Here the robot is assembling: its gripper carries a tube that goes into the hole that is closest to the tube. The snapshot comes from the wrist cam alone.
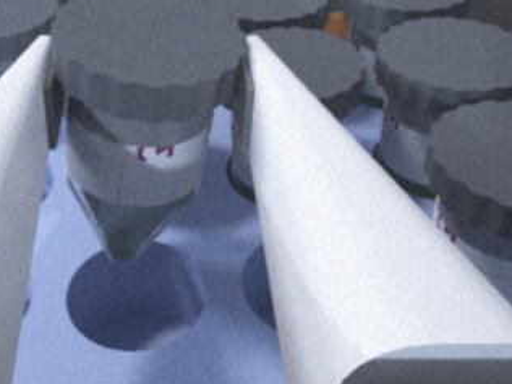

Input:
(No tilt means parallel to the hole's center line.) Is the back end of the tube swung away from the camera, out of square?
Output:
No
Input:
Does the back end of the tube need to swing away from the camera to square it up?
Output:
Yes
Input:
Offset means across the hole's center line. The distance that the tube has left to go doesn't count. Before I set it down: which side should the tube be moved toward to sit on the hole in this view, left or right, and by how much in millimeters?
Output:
Right, 1.9 millimeters
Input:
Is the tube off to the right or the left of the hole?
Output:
It's off to the left.
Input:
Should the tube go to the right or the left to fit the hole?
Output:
It should go to the right.
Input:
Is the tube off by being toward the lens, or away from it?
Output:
Away from the lens, 8.1 mm.
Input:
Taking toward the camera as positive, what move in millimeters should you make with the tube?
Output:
8.1 mm
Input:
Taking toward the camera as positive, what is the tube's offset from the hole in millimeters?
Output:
-8.1 mm
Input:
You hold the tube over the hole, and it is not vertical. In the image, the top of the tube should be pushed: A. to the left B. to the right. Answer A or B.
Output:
A
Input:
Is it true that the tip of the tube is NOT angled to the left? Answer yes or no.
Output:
no
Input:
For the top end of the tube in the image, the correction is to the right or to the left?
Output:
left
